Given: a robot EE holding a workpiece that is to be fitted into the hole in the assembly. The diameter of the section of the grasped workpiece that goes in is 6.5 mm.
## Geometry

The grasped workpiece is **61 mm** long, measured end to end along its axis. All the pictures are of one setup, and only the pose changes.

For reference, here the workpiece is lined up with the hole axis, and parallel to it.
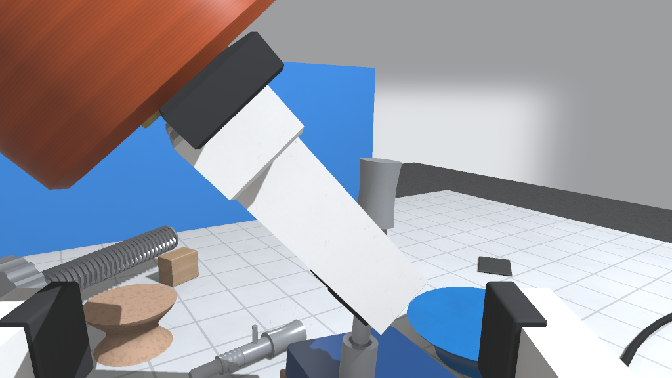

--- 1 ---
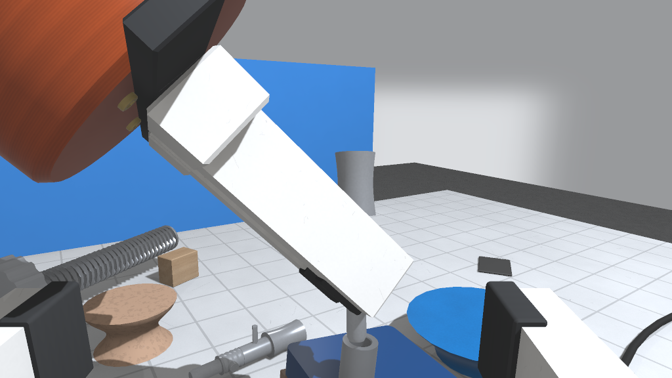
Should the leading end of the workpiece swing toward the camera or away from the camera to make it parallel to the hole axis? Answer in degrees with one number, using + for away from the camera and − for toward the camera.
9.6
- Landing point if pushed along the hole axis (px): (355, 347)
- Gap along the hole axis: 2.6 mm

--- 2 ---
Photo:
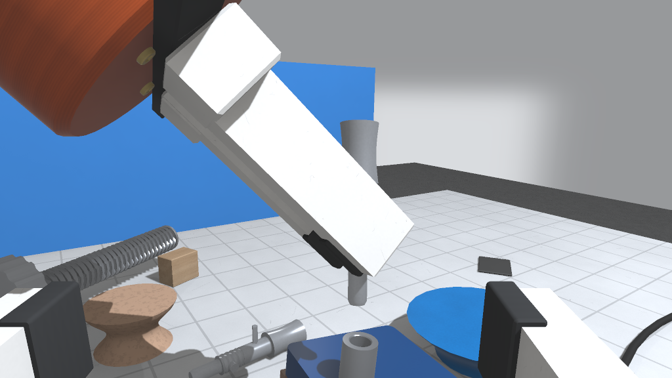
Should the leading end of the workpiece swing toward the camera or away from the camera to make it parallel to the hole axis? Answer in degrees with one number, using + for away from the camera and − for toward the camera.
10.4
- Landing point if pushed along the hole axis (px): (353, 337)
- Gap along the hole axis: 12.2 mm

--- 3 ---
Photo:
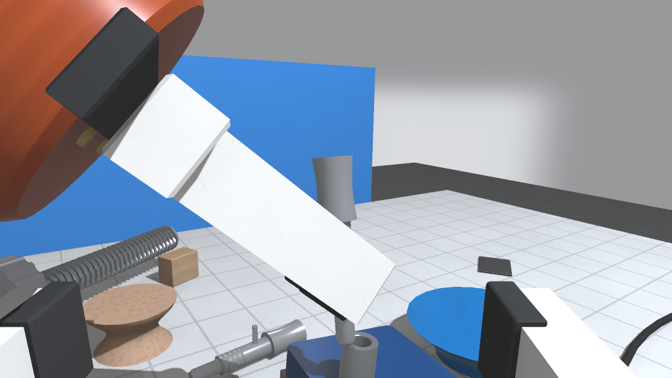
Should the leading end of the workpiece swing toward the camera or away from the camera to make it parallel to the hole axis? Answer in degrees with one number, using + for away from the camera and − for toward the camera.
5.1
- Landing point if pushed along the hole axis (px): (345, 343)
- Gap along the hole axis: 0.7 mm

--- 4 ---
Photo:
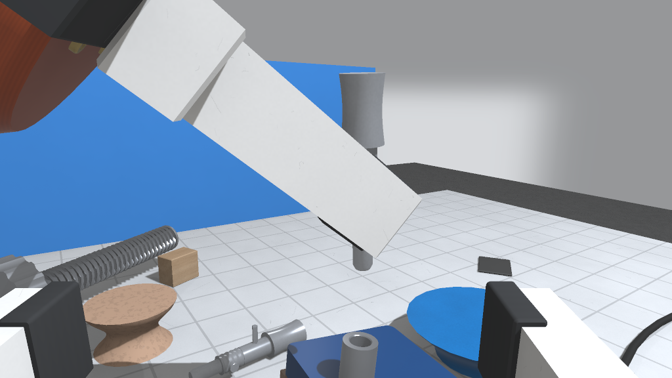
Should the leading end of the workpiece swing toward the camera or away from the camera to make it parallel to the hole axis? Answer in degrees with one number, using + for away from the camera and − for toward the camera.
-8.0
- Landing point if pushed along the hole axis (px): (354, 341)
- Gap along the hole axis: 26.1 mm

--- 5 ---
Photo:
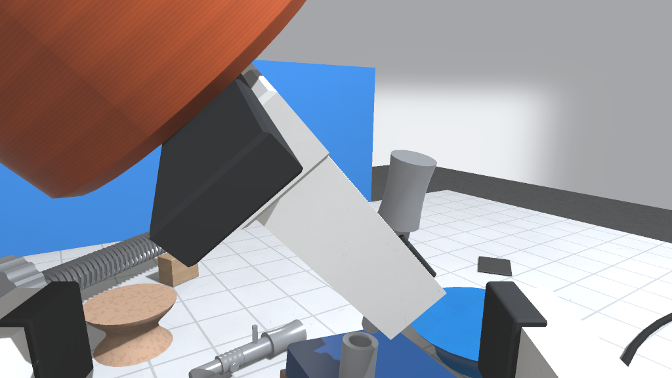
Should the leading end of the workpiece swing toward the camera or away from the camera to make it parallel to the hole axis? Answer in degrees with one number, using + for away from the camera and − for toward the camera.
-11.7
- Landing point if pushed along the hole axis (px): (368, 341)
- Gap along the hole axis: 4.6 mm

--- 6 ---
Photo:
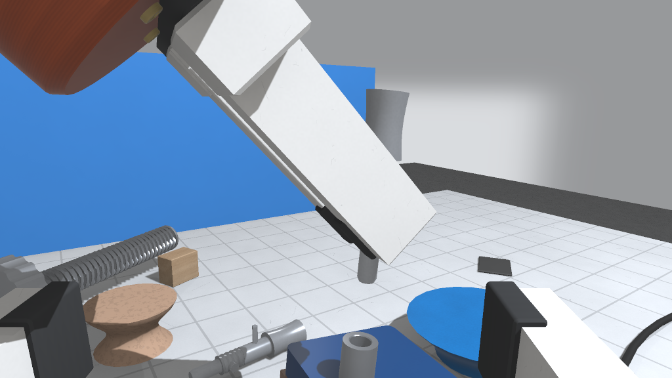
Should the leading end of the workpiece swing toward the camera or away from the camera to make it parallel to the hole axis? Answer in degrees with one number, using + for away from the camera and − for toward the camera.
0.0
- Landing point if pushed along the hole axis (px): (359, 340)
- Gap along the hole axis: 21.4 mm

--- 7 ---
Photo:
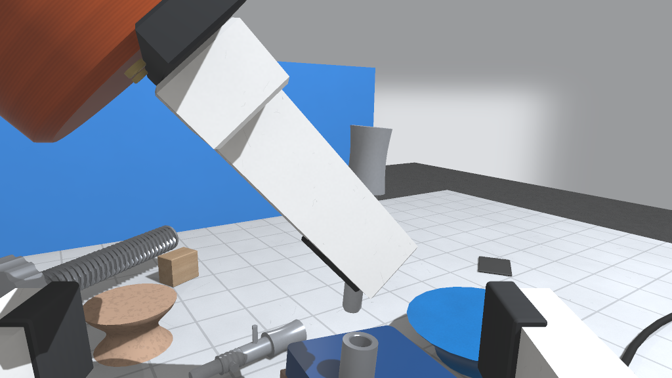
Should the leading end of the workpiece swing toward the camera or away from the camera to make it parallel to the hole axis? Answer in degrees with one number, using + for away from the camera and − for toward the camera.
0.0
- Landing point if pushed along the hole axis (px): (348, 337)
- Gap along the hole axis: 10.2 mm
